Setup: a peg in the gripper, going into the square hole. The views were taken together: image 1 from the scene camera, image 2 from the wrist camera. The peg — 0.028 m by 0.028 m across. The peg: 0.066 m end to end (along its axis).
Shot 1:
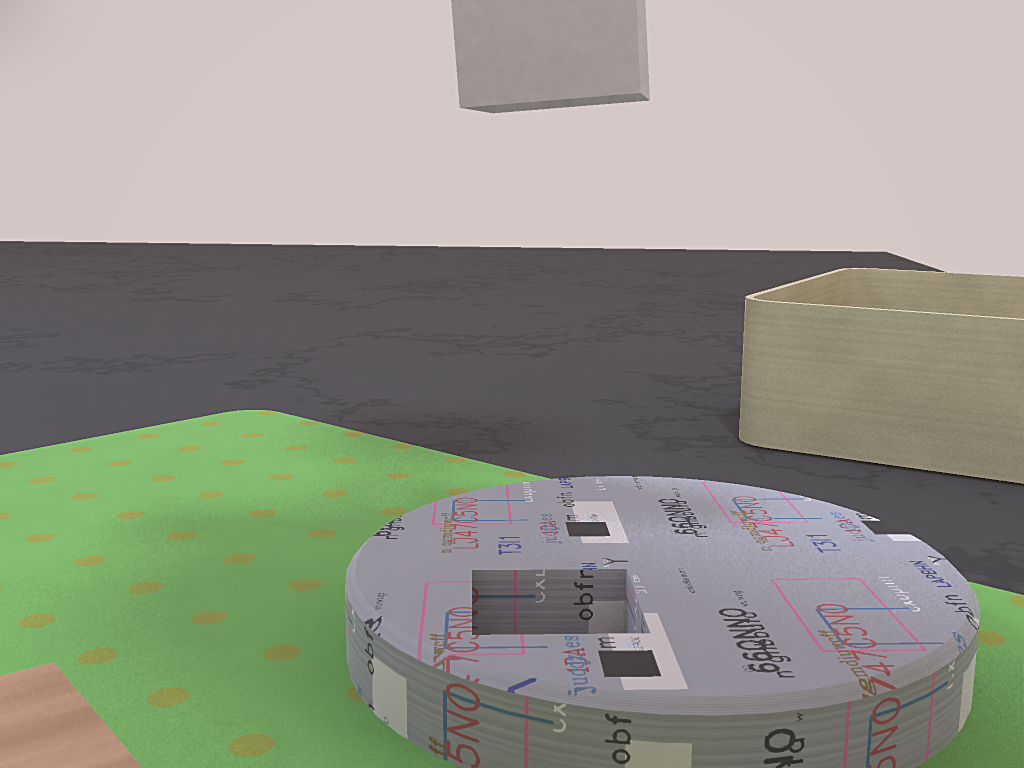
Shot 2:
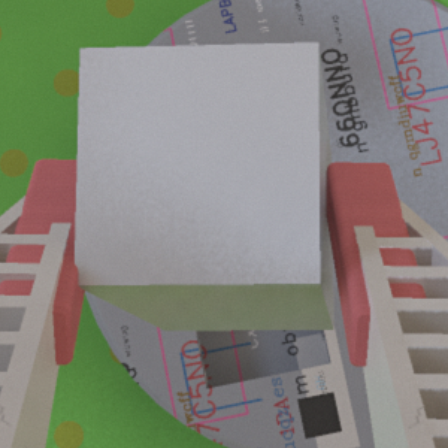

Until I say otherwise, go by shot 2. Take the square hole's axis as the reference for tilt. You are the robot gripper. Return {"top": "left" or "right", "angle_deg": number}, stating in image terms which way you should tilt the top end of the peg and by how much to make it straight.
{"top": "right", "angle_deg": 4.4}
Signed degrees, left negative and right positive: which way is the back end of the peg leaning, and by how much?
-4.4°
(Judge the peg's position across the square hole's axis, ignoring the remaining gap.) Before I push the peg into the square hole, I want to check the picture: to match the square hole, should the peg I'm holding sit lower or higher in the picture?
lower
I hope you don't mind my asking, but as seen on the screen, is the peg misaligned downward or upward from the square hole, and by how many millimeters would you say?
Upward, 3 mm
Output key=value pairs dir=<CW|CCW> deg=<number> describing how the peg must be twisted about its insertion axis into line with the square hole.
dir=CCW deg=11.7
